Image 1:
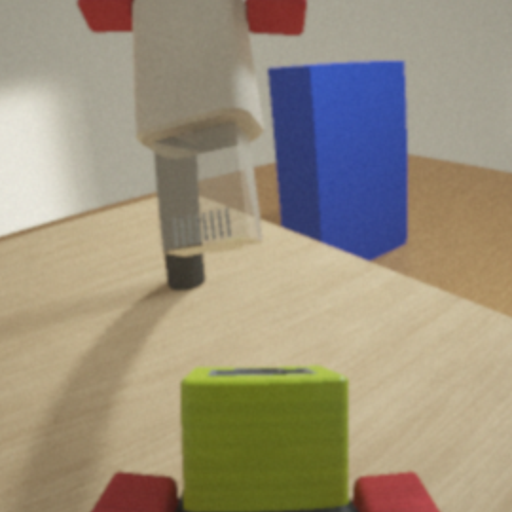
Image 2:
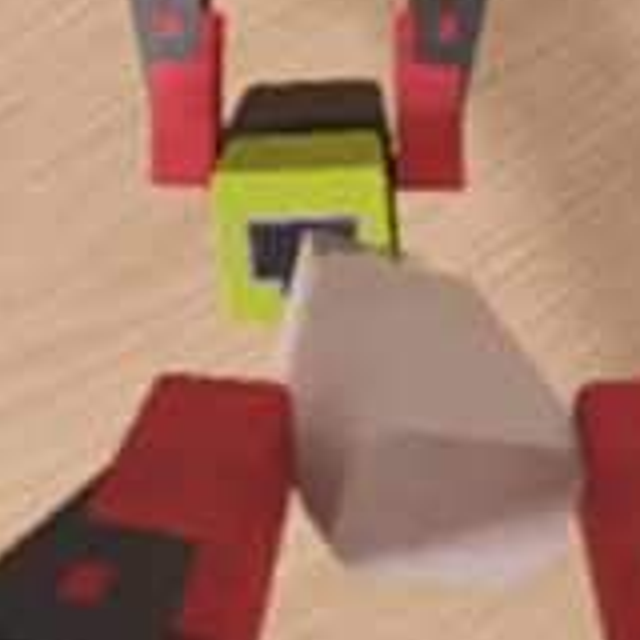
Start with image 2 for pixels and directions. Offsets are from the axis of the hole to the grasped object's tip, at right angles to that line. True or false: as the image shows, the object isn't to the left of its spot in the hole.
True
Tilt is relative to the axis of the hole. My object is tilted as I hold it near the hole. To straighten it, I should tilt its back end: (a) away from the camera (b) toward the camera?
a
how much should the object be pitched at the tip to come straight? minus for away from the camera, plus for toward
+3.4°
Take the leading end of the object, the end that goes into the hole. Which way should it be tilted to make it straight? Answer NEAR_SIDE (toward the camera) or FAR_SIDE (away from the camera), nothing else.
NEAR_SIDE
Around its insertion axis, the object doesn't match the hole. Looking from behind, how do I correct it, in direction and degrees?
Counter-clockwise by 18.7°
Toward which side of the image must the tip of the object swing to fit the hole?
Right
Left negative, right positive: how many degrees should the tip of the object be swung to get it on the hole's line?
6.7°
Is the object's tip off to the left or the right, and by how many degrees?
The left, 6.7°
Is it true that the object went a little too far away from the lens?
No
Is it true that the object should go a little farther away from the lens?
Yes
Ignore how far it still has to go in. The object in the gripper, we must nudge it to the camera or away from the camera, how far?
Away from the camera, 4.4 mm.
